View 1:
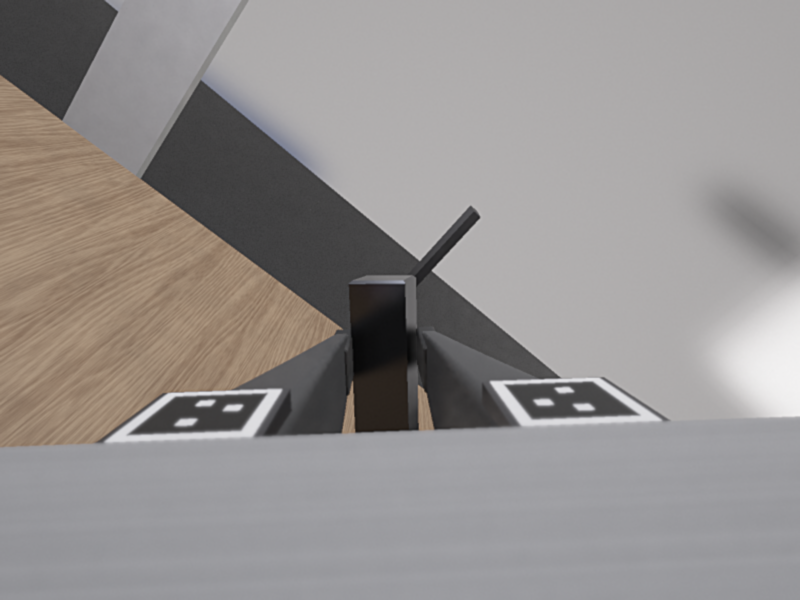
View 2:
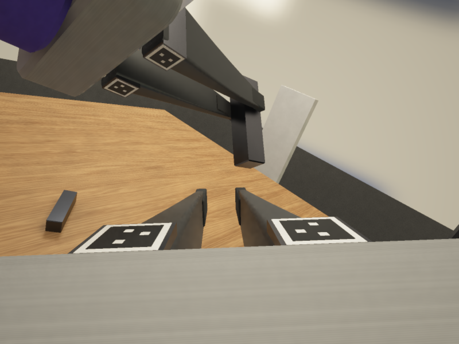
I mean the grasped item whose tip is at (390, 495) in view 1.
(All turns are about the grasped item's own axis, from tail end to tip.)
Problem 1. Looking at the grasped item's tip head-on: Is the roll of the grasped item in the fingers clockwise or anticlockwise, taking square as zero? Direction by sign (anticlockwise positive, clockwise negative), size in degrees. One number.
14
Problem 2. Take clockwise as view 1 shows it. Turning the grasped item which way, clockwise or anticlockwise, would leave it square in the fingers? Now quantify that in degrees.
14 degrees anticlockwise
